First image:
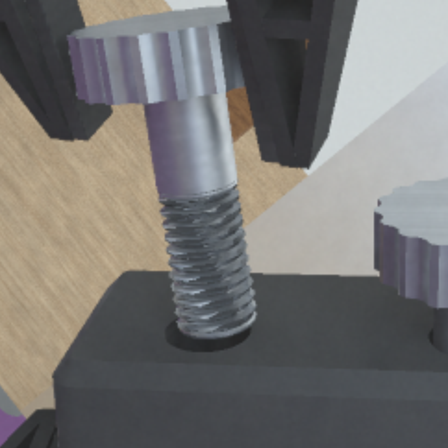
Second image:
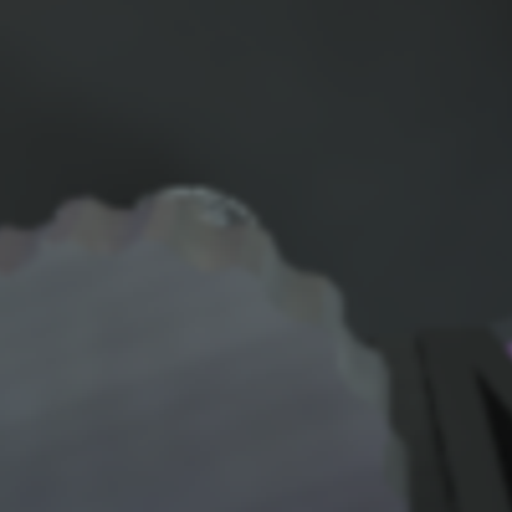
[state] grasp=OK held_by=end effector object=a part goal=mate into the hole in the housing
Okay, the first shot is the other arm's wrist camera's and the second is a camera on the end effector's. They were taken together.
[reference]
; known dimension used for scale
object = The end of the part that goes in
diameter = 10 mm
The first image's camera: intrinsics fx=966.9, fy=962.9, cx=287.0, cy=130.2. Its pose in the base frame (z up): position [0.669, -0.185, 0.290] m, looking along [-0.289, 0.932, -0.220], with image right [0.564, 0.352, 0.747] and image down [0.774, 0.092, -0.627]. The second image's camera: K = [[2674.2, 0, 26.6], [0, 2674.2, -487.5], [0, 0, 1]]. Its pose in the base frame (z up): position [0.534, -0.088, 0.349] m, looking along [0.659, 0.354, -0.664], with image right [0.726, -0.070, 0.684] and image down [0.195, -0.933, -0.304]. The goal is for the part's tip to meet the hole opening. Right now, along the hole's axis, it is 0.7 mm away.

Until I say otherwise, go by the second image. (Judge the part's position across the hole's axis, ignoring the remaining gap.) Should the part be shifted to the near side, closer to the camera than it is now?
No
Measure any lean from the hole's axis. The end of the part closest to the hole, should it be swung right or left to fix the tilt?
It should be swung left.
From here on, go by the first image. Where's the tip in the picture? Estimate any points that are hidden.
[218, 323]
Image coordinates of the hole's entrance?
[207, 330]
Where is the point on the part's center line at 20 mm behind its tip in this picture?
[194, 168]
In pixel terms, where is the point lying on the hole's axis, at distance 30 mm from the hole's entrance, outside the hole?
[197, 94]
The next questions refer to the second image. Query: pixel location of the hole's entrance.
[175, 289]
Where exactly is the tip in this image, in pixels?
[190, 271]
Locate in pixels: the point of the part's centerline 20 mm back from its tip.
[159, 385]
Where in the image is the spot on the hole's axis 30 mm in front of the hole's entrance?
[198, 477]
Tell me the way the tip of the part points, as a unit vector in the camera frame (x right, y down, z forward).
[0.14, 0.00, 0.99]
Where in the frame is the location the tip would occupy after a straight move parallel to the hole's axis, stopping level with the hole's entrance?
[190, 268]
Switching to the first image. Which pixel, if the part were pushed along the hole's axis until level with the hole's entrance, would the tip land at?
[218, 328]
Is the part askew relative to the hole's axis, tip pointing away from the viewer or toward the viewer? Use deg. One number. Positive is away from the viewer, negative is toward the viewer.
-3
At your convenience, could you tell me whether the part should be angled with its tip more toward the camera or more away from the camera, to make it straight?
Away
